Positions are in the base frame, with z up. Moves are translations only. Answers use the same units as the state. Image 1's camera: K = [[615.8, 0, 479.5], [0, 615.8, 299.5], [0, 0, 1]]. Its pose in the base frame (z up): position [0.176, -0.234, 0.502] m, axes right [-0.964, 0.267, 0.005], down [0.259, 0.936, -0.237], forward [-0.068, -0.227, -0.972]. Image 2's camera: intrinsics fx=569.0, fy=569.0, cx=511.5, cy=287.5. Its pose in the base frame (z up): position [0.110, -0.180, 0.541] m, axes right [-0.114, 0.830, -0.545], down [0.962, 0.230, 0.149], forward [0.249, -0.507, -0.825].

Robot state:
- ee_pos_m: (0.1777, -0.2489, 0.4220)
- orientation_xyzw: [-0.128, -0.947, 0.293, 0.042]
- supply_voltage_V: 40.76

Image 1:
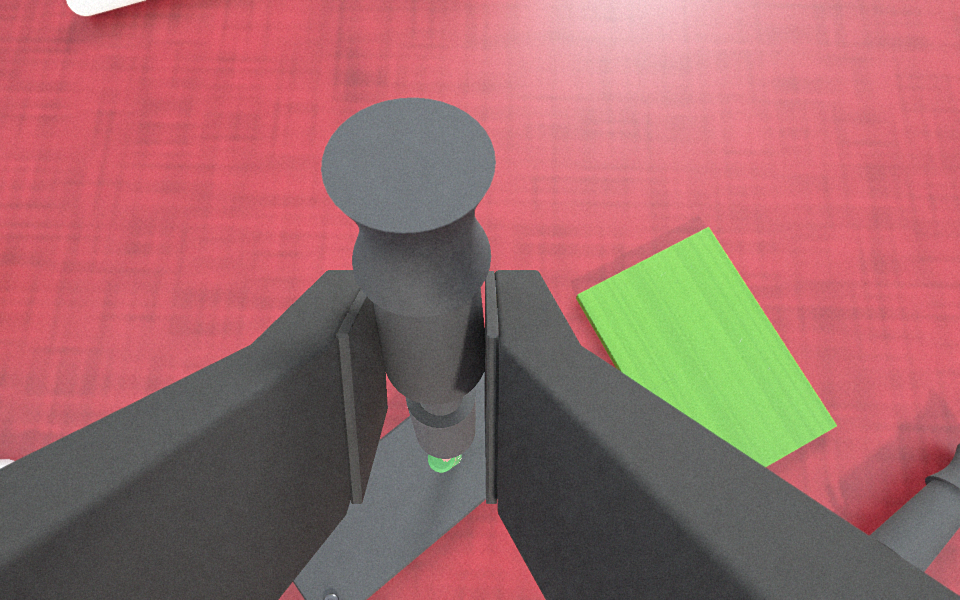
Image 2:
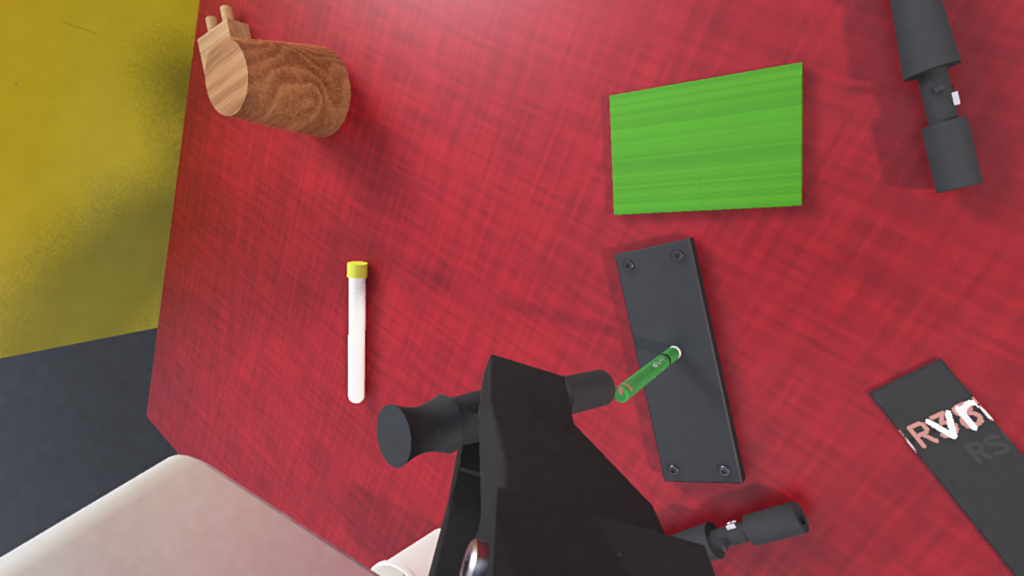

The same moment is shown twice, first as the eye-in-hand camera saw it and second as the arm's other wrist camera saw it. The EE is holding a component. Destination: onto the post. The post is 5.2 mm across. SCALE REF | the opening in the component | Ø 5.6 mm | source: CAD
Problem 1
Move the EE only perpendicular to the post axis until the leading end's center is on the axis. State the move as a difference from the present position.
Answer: (0.0024, 0.0048, 0.0000)
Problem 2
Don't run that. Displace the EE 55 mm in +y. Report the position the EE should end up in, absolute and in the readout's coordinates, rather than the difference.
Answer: (0.1777, -0.1939, 0.4220)
